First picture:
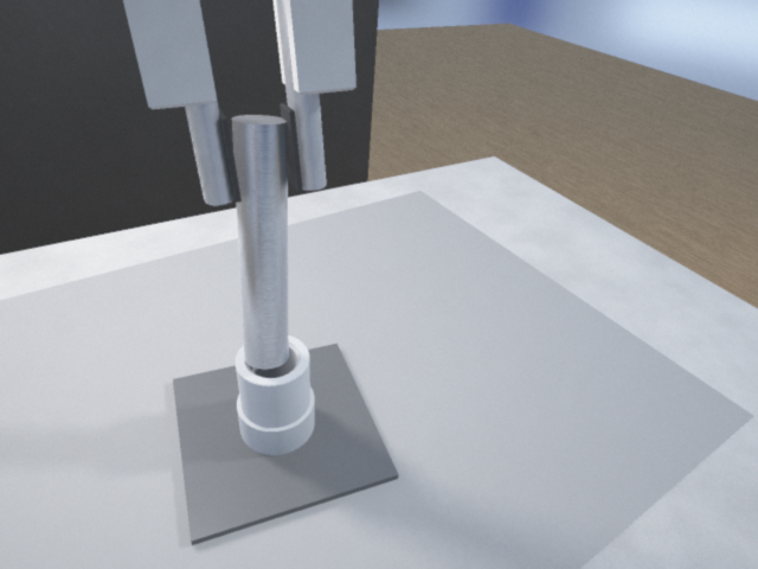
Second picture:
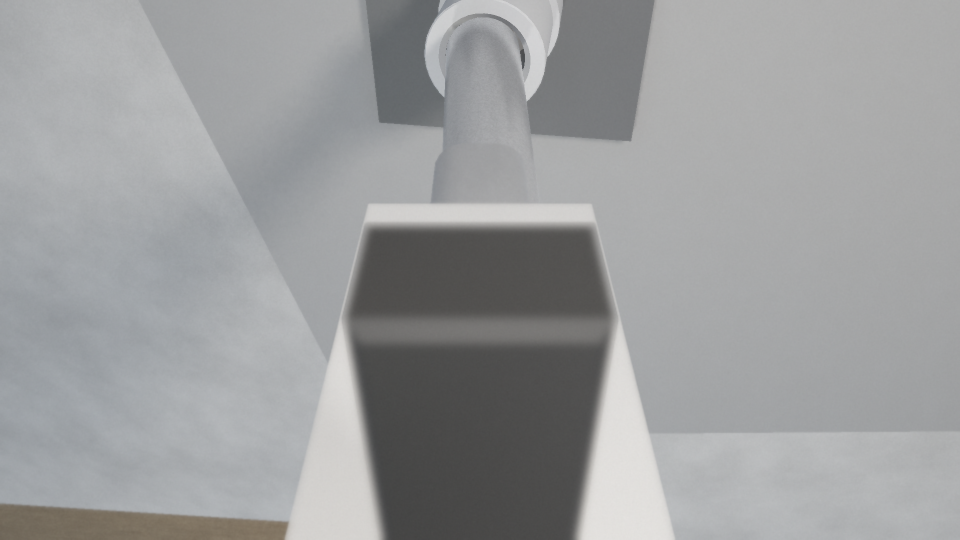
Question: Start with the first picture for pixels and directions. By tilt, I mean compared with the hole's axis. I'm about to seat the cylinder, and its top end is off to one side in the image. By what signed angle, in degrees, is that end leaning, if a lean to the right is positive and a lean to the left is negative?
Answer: 2°
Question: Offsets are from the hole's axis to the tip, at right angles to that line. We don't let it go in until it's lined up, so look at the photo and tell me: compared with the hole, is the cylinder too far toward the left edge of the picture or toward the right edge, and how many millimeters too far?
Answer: Toward the left edge, 3 mm
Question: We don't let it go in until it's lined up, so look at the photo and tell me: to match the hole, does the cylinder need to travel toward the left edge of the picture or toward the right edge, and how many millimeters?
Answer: Toward the right edge, 3 mm
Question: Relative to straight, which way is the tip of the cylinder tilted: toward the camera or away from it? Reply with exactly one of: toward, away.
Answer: toward
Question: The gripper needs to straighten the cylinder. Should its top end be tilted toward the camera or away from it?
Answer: toward
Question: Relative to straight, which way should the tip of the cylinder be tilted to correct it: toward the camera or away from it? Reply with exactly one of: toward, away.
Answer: away
